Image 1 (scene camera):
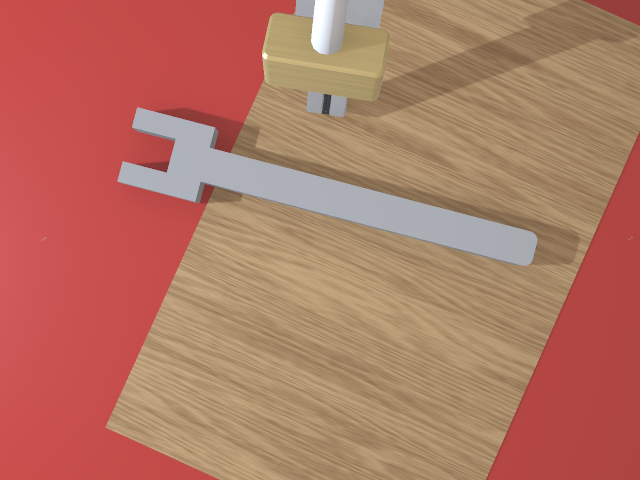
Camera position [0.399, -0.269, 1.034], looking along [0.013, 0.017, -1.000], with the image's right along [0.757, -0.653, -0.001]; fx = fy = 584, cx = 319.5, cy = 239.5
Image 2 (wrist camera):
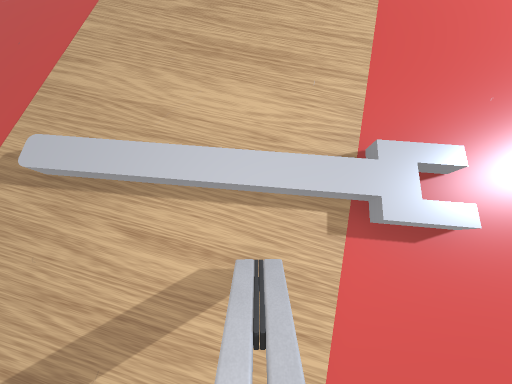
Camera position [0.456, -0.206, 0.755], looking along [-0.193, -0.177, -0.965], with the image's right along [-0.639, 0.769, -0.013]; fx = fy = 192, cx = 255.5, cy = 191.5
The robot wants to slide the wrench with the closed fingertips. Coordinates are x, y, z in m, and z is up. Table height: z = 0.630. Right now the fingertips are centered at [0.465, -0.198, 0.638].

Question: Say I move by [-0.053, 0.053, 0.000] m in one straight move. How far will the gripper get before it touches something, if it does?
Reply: All the way

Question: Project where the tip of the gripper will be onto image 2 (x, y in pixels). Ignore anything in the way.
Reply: [388, 253]

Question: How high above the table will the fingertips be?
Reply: 0.008 m

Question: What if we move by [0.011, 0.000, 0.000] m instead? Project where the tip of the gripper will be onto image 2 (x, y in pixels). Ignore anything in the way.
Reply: [246, 281]
